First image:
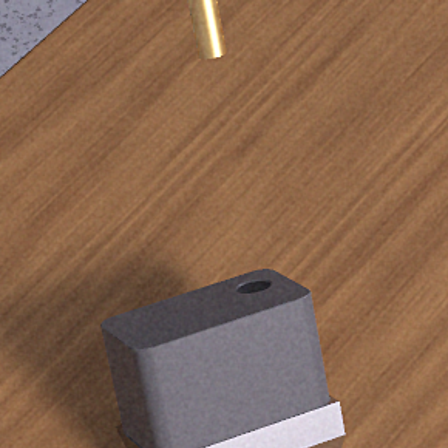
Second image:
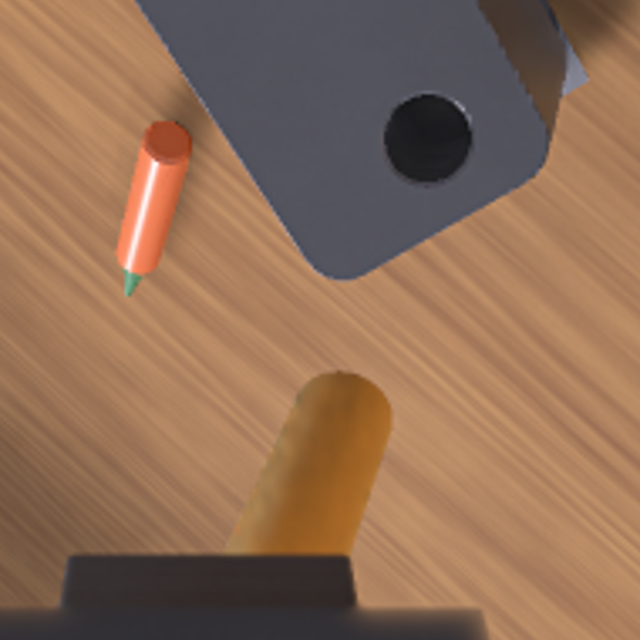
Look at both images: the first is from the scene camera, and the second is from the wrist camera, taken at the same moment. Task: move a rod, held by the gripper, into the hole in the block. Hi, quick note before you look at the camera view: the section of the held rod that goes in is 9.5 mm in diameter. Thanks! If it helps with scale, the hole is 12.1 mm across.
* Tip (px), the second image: [342, 417]
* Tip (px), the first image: [212, 54]
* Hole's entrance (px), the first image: [253, 286]
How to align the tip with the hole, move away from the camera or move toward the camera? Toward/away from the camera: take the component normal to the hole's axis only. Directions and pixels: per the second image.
Away
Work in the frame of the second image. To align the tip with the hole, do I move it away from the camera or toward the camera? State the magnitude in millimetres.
1.2 mm away
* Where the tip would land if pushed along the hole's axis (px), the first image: [255, 282]
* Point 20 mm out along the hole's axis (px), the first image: [243, 231]
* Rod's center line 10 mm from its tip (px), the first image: [207, 25]
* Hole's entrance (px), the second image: [427, 140]
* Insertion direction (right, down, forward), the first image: [0.21, 0.91, 0.35]
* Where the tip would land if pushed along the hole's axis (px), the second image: [452, 141]
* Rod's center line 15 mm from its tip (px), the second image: [309, 500]
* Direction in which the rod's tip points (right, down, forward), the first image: [0.21, 0.91, 0.35]
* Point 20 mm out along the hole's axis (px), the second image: [405, 190]
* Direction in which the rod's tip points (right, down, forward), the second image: [0.26, -0.58, 0.77]
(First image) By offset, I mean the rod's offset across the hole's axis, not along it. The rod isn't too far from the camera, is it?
Yes, it is.
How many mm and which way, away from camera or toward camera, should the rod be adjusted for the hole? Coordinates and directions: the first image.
3.4 mm toward the camera.
